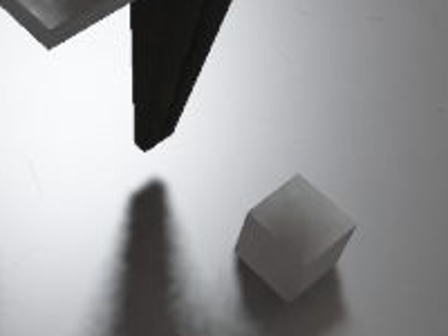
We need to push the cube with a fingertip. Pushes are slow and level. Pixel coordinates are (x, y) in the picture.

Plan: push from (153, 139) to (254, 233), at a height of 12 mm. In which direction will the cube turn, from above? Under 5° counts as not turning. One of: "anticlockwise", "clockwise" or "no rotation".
anticlockwise
